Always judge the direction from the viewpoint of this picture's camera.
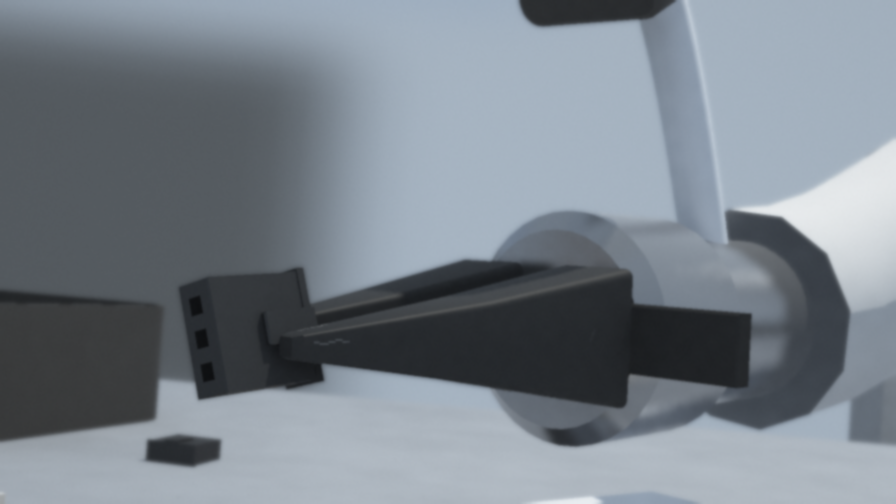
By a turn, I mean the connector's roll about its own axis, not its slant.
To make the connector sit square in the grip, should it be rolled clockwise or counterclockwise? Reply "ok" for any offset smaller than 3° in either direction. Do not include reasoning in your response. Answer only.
clockwise
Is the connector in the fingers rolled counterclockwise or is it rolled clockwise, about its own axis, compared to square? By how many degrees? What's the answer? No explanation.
counterclockwise, 16°
